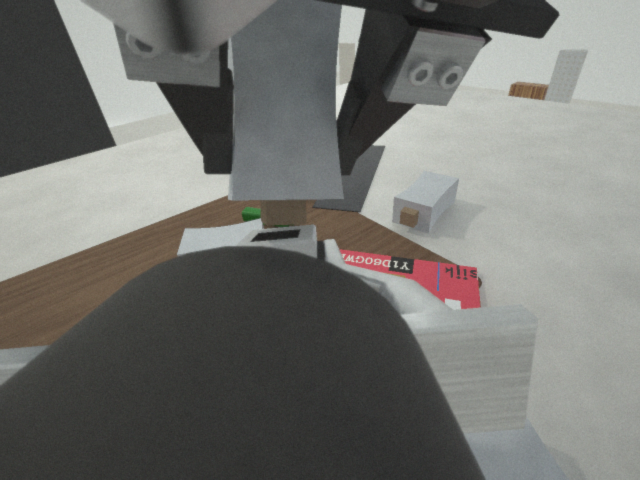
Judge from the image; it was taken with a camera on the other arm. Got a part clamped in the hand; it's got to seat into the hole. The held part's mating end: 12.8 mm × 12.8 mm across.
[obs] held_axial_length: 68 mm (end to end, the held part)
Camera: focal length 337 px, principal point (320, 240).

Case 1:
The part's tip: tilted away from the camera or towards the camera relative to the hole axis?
Towards
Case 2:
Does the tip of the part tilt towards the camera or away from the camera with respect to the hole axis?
Towards
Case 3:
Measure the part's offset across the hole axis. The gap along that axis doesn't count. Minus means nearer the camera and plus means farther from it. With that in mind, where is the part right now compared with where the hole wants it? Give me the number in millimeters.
+5.3 mm
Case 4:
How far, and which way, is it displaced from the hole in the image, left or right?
2.4 mm right
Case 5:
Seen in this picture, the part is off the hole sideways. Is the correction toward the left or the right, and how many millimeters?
Toward the left, 2.4 mm
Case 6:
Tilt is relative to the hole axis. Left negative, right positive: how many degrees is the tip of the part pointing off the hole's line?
-5°
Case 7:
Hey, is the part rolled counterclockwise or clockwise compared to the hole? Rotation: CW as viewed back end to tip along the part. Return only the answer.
Counterclockwise
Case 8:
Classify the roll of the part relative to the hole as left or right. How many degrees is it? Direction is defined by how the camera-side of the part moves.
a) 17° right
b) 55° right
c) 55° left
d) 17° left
a
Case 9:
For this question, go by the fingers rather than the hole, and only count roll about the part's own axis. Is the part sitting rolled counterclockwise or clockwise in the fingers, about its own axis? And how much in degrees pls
0°
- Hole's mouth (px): (276, 235)
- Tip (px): (282, 223)
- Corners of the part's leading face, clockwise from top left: (261, 222), (296, 221), (305, 224), (267, 225)
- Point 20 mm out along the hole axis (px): (269, 171)
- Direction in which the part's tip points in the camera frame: [0.01, 0.99, 0.14]
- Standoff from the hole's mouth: 0.0028 m
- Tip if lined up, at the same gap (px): (275, 226)
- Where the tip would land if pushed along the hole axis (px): (283, 231)
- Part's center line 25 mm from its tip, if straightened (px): (273, 145)
